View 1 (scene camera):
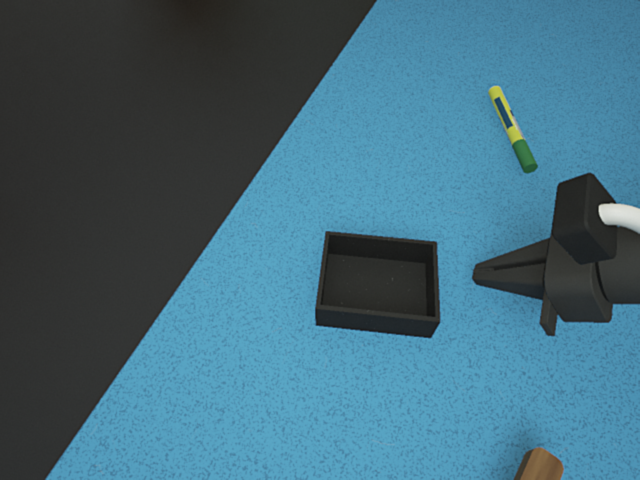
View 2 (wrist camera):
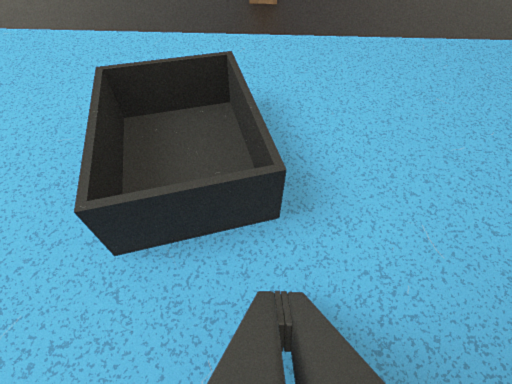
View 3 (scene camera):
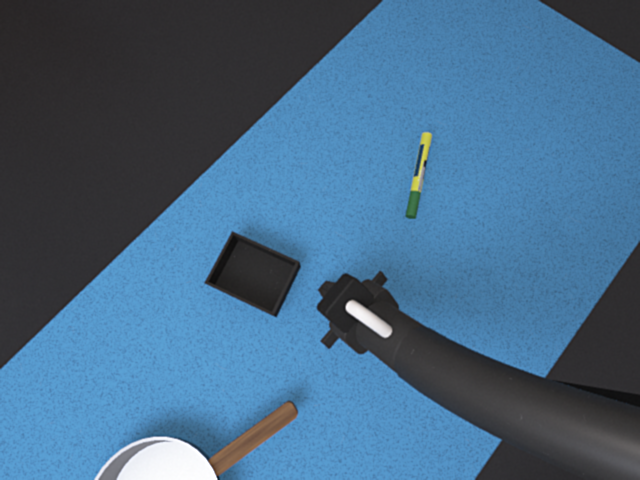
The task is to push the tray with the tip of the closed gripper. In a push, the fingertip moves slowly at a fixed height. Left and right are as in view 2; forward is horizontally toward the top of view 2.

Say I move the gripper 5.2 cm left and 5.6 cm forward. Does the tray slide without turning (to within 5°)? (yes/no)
no

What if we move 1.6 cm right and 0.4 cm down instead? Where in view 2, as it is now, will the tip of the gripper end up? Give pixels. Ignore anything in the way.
(318, 305)

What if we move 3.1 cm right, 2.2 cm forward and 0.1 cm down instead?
(347, 251)

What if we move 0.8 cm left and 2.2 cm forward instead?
(259, 249)

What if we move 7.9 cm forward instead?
(272, 158)

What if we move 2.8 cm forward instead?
(276, 237)

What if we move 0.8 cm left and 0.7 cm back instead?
(258, 321)
